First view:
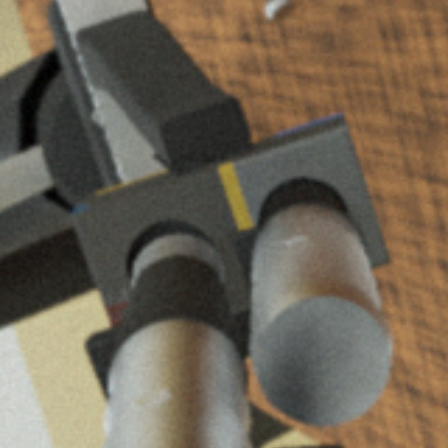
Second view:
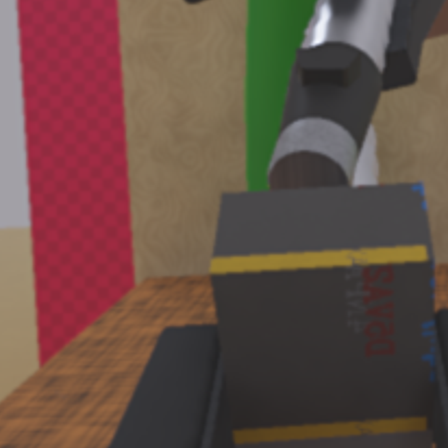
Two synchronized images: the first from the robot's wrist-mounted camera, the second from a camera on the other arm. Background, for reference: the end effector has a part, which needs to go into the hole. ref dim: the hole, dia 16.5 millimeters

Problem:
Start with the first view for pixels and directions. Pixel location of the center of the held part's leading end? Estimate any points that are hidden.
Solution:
(178, 274)

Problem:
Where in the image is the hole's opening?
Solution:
(172, 264)

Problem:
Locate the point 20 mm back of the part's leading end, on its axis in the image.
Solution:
(178, 332)

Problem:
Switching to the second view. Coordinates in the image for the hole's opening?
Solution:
(333, 264)

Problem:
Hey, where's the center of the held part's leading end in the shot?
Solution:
(309, 184)

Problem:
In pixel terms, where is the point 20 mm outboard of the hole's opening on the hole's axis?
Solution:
(332, 177)

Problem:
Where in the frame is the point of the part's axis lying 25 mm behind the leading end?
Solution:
(329, 105)

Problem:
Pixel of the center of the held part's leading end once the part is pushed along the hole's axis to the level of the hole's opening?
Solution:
(307, 289)

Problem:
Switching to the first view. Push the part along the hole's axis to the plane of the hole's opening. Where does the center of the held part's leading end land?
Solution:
(188, 236)

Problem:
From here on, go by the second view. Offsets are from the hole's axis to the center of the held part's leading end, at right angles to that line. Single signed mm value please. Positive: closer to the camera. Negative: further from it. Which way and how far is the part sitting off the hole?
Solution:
-4.7

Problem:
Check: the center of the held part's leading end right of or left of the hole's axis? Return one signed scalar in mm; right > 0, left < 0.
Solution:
-3.8

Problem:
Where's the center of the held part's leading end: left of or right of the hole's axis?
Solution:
left

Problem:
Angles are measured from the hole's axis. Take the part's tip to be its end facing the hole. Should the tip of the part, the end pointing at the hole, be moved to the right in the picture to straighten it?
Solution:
Yes

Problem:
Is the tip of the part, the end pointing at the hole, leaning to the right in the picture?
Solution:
No

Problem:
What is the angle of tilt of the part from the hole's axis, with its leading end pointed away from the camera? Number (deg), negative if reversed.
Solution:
-1

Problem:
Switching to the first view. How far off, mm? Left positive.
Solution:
-1.5 mm

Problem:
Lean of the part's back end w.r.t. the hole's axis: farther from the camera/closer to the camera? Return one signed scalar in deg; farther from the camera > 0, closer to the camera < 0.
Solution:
+6
